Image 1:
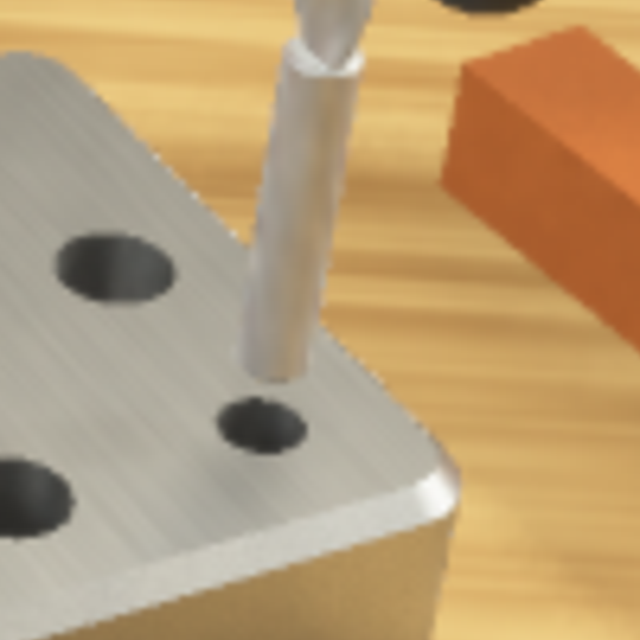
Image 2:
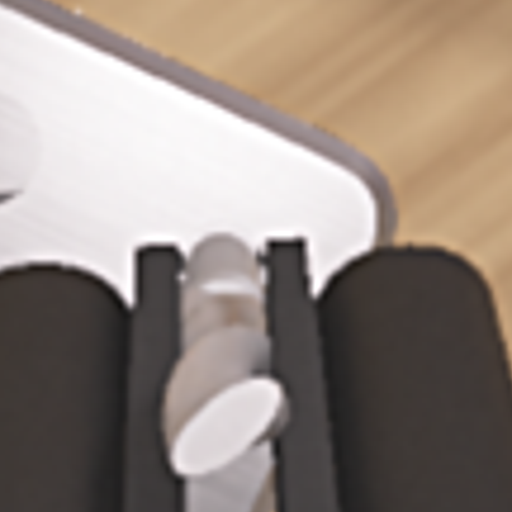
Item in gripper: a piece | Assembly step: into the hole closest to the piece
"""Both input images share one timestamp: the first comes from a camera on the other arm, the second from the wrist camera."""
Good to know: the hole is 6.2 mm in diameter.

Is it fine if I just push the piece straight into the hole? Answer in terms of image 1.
Yes. It's lined up and straight, so push it straight in.
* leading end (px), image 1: (271, 364)
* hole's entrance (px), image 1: (261, 425)
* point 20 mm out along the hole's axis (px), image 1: (300, 186)
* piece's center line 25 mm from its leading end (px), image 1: (322, 55)
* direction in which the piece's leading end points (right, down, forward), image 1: [-0.02, 0.77, 0.64]
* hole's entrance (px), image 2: (221, 261)
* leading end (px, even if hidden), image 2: (221, 267)
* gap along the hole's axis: 5 mm
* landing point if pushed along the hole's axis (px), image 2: (220, 259)
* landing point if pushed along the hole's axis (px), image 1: (261, 425)
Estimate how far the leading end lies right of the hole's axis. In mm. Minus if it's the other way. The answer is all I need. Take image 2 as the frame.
0
